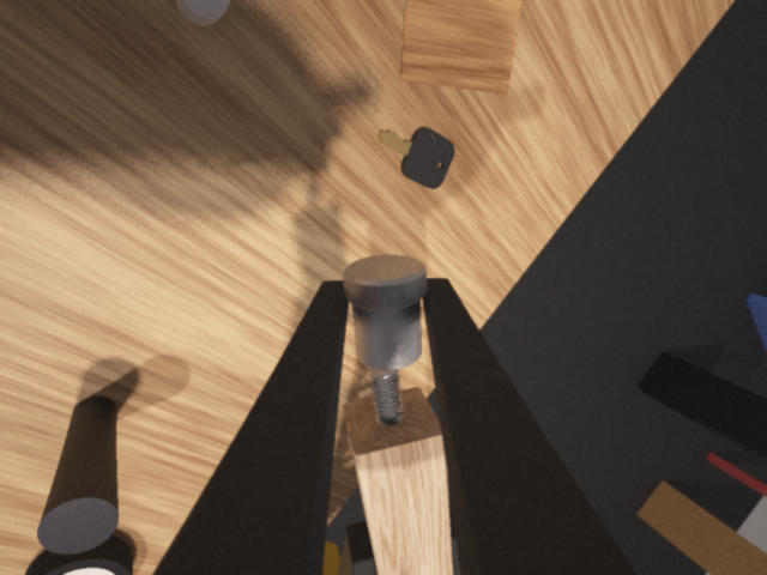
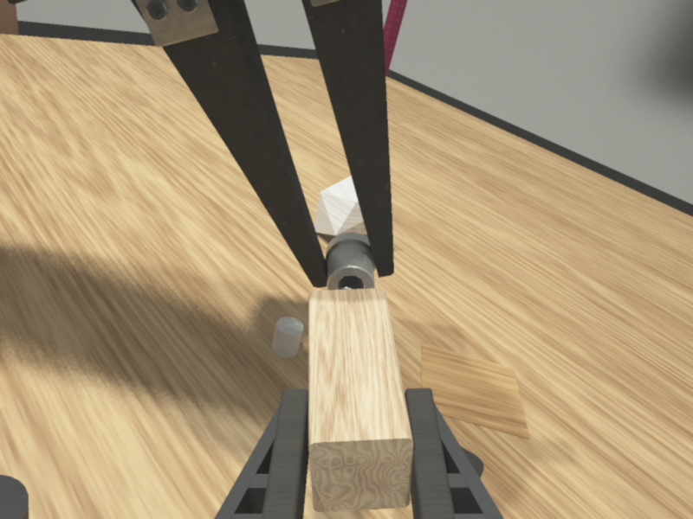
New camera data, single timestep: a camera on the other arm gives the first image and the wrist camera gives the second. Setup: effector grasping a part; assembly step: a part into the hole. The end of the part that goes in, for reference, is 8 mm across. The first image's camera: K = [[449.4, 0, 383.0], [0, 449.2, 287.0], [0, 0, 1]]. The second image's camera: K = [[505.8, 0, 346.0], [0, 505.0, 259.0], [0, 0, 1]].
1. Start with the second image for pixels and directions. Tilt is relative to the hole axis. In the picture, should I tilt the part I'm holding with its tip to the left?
No

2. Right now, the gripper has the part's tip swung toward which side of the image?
Left

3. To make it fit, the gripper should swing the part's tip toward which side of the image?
Right

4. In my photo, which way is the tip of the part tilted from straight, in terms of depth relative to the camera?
Away from the camera

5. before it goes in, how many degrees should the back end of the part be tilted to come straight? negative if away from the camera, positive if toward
-3°

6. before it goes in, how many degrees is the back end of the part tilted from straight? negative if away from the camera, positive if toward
+3°

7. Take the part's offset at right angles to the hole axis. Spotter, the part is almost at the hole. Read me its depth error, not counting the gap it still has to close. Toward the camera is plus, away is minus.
-0.8 mm

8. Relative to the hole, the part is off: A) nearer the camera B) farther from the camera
B

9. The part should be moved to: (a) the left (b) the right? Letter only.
b

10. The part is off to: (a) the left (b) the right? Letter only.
a

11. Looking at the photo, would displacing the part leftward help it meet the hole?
No
